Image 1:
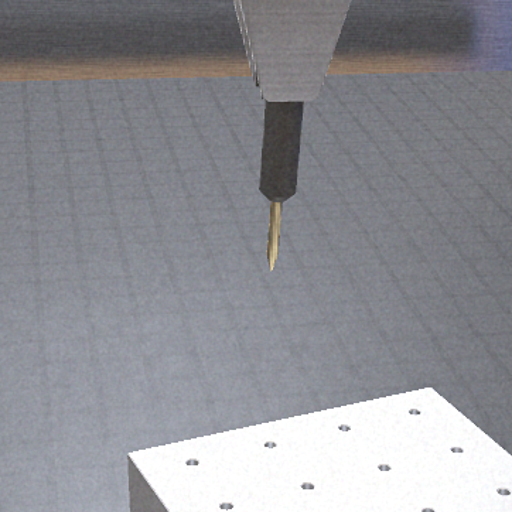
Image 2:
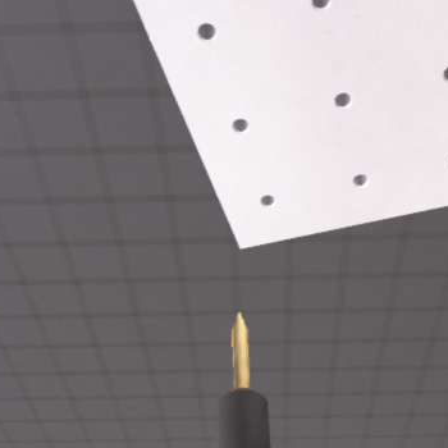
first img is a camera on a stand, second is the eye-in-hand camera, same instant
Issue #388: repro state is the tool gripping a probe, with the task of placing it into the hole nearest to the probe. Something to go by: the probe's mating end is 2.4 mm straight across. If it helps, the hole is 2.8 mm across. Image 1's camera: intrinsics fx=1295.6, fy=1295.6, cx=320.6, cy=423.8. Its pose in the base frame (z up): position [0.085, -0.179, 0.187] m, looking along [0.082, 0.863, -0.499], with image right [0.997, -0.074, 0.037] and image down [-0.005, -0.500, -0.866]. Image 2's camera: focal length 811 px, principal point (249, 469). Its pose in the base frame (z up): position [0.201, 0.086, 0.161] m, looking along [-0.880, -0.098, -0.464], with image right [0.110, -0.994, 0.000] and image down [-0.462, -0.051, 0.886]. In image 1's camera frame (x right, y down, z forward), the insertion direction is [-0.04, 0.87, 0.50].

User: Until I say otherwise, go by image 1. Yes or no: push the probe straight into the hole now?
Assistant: No. Swing the probe's tail end 3° left, pivoting on its tip. Shift the probe 0.6 mm right. Then guide it straight in.
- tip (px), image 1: (271, 270)
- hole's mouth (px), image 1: (270, 444)
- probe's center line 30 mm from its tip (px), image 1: (282, 134)
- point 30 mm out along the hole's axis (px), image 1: (272, 326)
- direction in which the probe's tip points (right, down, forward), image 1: [-0.09, 0.85, 0.52]
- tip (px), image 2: (239, 313)
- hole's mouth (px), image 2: (240, 126)
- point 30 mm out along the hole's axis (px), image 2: (239, 248)
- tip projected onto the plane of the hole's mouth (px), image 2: (240, 129)
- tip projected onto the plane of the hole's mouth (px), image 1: (267, 444)
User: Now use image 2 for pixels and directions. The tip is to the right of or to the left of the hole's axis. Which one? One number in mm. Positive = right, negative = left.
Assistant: -0.1
